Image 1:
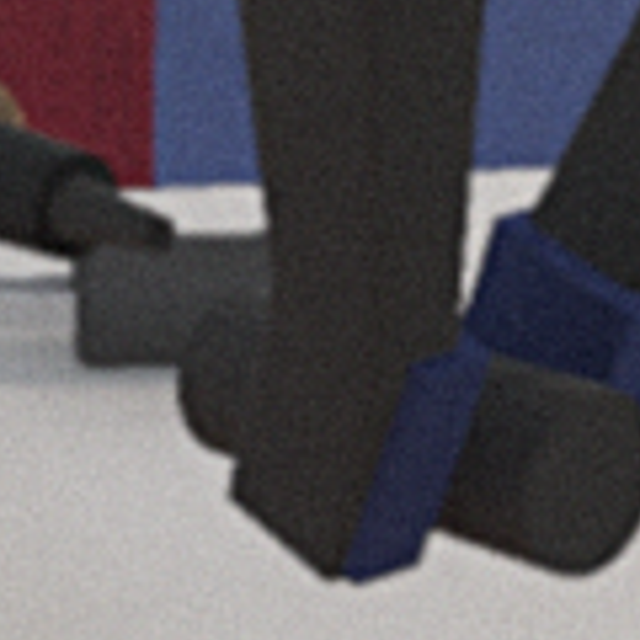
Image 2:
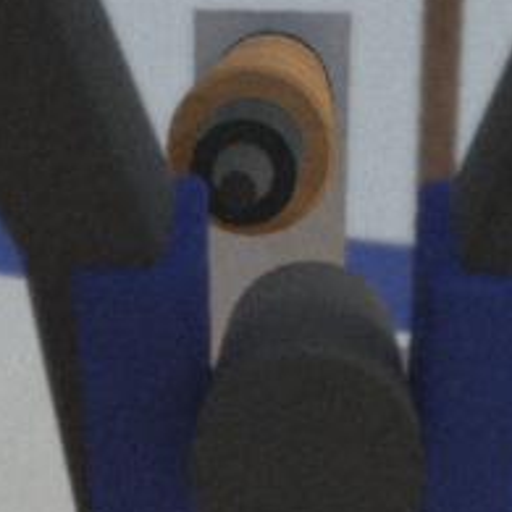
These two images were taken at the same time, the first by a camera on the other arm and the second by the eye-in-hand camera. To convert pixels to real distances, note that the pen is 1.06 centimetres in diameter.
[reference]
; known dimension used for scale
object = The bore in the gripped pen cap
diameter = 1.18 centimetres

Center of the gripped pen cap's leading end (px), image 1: (238, 370)
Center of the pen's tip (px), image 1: (161, 235)
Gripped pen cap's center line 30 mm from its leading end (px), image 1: (522, 462)
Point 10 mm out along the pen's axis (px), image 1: (249, 263)
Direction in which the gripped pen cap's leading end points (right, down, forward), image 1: [-0.54, -0.20, 0.82]
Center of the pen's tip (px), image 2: (237, 190)
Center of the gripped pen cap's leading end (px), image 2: (310, 345)
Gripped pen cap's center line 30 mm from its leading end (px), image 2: (308, 442)
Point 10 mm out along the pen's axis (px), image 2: (230, 208)
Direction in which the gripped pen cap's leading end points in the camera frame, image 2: [-0.02, -0.28, 0.96]
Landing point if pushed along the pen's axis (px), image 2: (310, 338)
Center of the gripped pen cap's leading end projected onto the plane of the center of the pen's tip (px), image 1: (216, 362)
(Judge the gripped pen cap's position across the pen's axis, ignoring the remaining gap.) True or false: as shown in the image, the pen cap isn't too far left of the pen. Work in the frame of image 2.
True
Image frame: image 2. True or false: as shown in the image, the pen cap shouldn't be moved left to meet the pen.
False
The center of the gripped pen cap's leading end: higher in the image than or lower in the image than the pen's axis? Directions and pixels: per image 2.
Lower
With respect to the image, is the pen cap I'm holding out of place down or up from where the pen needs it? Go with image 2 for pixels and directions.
down
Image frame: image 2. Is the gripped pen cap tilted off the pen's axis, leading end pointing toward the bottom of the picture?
Yes
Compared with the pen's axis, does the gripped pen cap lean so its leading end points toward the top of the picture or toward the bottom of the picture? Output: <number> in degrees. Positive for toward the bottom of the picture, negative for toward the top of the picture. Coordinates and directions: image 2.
2
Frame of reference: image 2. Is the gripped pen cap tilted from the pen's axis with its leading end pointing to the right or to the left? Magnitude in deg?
0°
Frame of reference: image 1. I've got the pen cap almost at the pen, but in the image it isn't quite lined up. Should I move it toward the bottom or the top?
top
